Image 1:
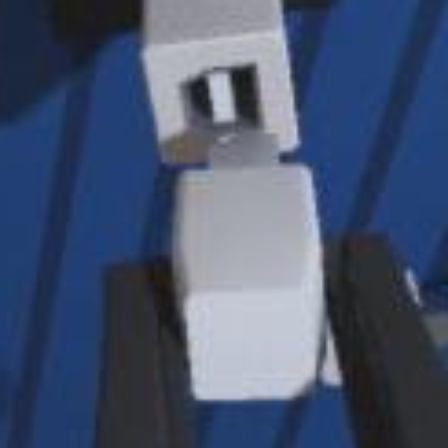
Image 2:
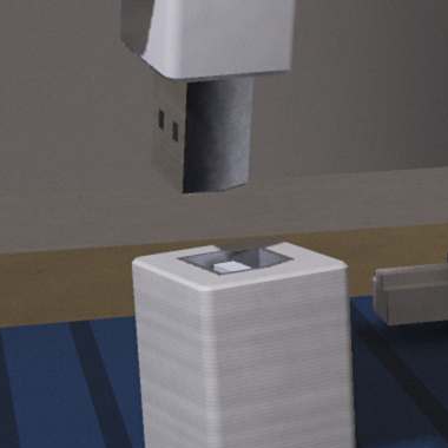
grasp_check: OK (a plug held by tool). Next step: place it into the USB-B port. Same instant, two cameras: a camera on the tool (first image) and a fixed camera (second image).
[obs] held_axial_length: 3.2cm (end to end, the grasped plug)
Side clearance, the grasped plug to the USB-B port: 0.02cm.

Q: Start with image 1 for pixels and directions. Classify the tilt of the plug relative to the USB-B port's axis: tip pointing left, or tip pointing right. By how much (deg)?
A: 1° right
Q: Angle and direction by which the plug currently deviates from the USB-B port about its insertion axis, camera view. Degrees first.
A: 4° clockwise
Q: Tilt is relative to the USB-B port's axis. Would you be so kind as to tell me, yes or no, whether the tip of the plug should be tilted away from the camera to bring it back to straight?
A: No
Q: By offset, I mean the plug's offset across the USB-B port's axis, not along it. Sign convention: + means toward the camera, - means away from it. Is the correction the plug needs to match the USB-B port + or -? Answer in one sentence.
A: The correction is +.
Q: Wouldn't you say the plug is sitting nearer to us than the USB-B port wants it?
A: No
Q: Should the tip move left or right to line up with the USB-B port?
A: Left
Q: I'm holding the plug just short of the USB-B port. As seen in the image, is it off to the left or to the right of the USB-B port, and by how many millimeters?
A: To the right, 2 mm
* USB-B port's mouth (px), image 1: (221, 102)
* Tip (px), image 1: (245, 166)
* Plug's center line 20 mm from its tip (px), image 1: (248, 267)
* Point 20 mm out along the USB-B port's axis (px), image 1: (228, 224)
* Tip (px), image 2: (201, 178)
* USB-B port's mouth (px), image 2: (238, 260)
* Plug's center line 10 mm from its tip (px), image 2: (205, 78)
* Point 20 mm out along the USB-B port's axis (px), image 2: (226, 52)
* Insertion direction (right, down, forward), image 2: [0.04, 0.95, 0.30]
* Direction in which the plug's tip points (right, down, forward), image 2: [-0.07, 0.88, 0.47]
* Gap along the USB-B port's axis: 8 mm
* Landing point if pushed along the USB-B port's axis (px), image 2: (206, 257)
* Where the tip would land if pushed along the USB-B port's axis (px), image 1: (242, 121)
